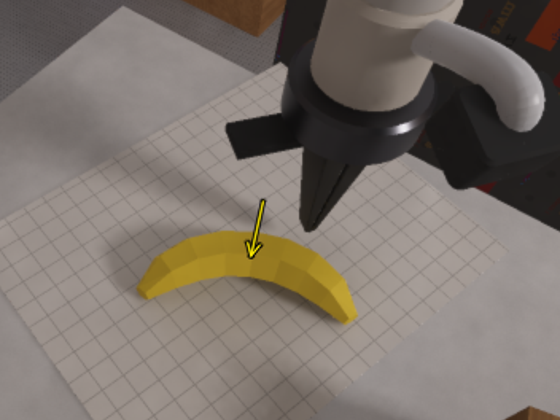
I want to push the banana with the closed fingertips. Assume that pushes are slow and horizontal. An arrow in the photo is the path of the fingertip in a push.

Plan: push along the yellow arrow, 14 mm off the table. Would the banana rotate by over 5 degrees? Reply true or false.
false
